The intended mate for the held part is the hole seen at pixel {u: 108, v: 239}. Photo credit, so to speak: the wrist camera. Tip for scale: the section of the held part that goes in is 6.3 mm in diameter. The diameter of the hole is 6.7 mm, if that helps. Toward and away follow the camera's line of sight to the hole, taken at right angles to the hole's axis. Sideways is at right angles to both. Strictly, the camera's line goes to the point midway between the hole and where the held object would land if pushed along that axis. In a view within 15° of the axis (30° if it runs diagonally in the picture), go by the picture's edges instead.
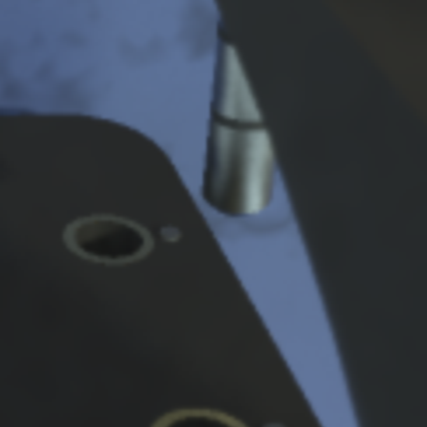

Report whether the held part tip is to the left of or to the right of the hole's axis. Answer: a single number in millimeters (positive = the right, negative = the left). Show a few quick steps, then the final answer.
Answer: Leading end at (235,203), hole at (108,239)
Gap along the axis ≈ 9.9 mm
Pushed straight in, it lands at (218,296)
Its miss has a component of 118.4 px to the right
Scale that way ≈ 10.63 px/mm
Offset = 118.4 / 10.63 = 11.1 mm
=> 11.1
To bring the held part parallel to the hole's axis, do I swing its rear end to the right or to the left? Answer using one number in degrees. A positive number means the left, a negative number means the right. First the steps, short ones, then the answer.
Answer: Leading end at (235,203)
10 mm back along its center line: (247,103)
If it were straight, that would be at (252,103)
The difference has a component of 5.2 px to the left
At about 11.52 px/mm, that's 5.2 / 11.52 = 0.5 mm
Its rear end leans asin(0.5 / 10) = 3° that way, so its leading end points to the right
=> -3
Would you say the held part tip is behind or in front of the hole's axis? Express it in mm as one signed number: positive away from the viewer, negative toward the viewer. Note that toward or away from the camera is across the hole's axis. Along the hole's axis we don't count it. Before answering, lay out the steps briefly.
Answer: Leading end at (235,203), hole at (108,239)
Gap along the axis ≈ 9.9 mm
Pushed straight in, it lands at (218,296)
Its miss has a component of 41.6 px toward the viewer
Scale that way ≈ 5.77 px/mm
Offset = 41.6 / 5.77 = 7.2 mm
=> -7.2
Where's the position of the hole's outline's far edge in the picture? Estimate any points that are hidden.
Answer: (112,221)
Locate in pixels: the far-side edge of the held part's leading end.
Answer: (237,191)
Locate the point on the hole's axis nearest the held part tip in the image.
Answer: (120,149)
